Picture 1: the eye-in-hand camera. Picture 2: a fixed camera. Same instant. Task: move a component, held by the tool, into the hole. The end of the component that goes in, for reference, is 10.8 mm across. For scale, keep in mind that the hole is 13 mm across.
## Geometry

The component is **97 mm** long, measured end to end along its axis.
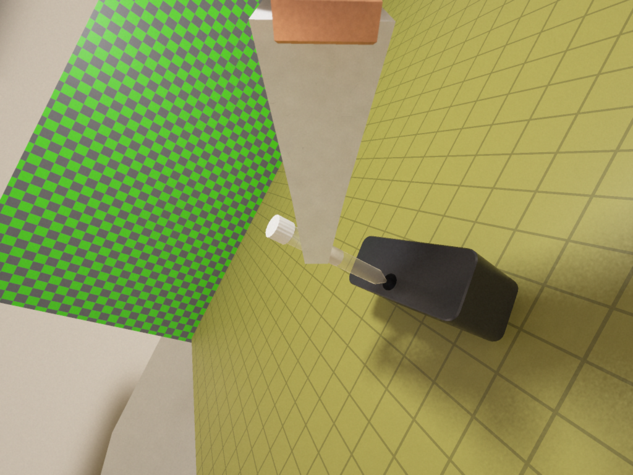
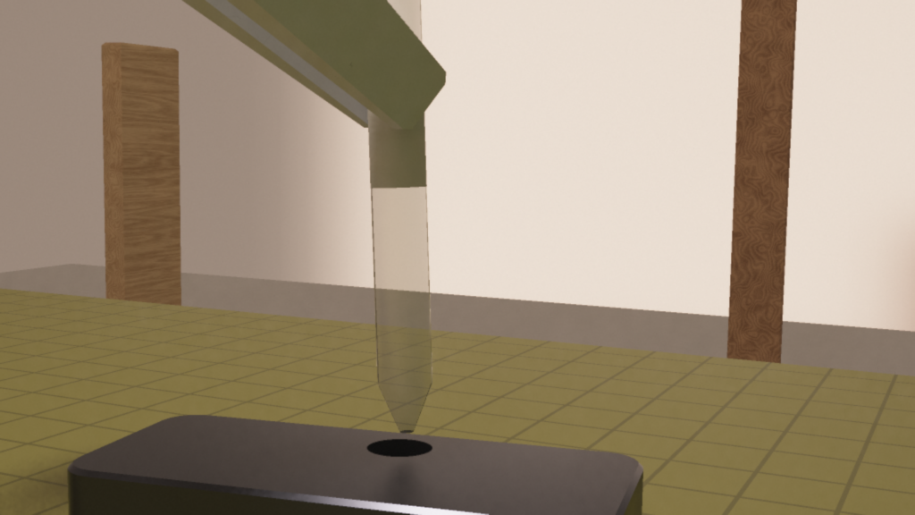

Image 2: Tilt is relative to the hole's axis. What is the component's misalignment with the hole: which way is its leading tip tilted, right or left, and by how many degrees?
Right, 2 degrees

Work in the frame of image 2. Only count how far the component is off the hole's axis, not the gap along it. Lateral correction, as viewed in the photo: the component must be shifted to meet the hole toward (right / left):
Left

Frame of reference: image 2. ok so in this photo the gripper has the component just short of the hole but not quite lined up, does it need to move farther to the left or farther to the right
farther to the left

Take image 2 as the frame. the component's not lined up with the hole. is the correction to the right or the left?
to the left
